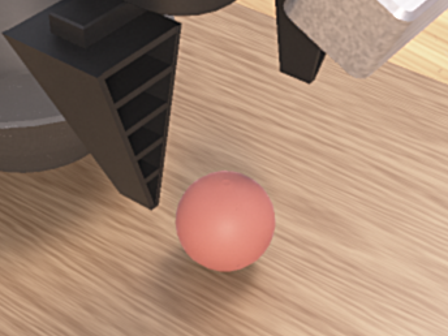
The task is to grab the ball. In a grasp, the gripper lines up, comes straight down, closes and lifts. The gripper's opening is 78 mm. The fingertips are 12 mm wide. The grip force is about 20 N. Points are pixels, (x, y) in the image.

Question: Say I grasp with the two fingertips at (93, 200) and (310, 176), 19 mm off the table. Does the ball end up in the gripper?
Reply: No.
